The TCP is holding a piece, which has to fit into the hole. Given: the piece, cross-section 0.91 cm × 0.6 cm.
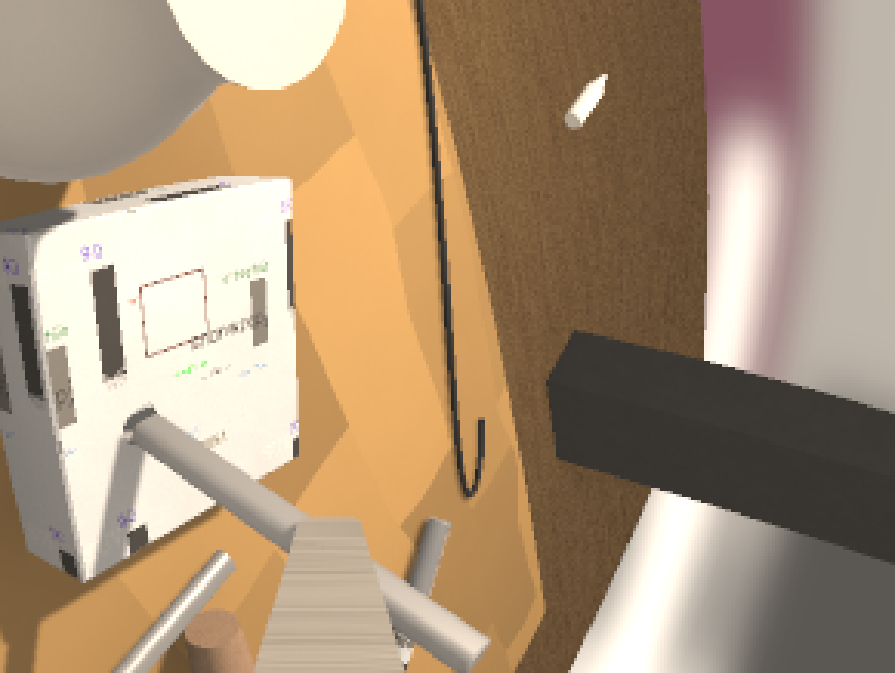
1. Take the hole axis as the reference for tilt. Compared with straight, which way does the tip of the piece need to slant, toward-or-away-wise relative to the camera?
Away from the camera

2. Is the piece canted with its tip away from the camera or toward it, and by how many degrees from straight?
Tip toward the camera, 10°

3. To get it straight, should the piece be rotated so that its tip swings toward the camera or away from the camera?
Away from the camera

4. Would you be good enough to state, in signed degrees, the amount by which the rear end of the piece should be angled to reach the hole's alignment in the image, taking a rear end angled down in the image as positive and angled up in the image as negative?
-13°

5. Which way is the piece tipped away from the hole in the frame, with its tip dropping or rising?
rising

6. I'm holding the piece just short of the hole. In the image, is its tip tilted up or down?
Up
